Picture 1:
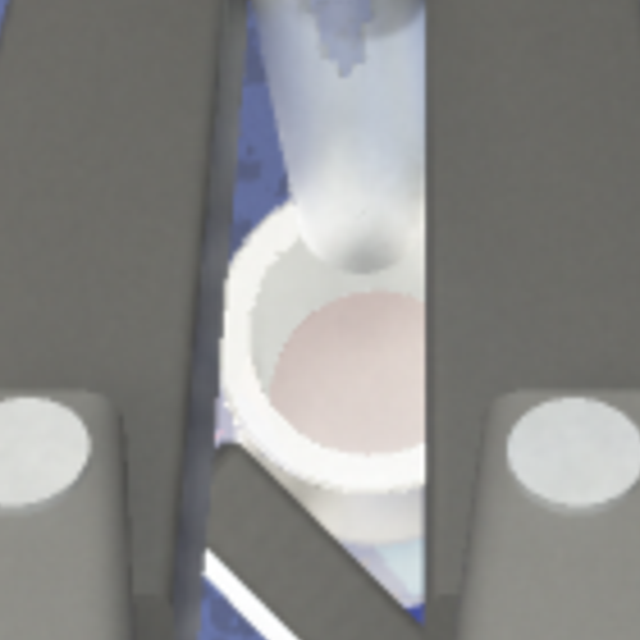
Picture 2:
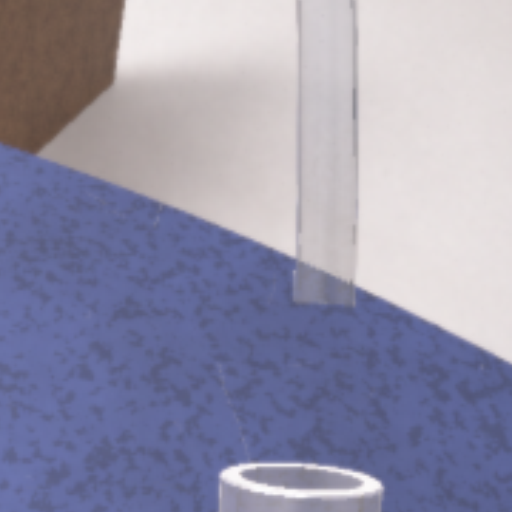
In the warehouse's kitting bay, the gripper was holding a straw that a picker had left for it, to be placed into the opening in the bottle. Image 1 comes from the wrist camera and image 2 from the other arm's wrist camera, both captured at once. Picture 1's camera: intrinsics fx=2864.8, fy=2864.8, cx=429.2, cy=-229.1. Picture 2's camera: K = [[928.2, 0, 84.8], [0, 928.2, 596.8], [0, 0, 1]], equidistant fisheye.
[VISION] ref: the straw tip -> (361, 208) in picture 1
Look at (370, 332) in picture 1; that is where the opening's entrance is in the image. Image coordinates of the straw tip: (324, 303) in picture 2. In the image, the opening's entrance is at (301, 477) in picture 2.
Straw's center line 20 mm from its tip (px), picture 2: (327, 158)
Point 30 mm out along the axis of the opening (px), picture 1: (361, 245)
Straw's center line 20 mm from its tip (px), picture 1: (353, 135)
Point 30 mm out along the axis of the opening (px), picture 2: (312, 255)
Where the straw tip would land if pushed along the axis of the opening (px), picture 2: (315, 474)
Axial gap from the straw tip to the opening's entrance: 23.7 mm
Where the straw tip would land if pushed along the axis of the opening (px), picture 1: (368, 280)
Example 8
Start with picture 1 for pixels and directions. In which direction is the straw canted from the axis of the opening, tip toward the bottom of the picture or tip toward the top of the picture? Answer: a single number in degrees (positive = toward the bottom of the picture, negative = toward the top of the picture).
0
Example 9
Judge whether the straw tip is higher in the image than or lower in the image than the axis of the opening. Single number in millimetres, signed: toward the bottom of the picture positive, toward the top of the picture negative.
-3.7
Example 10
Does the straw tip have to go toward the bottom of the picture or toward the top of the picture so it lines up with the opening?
Down
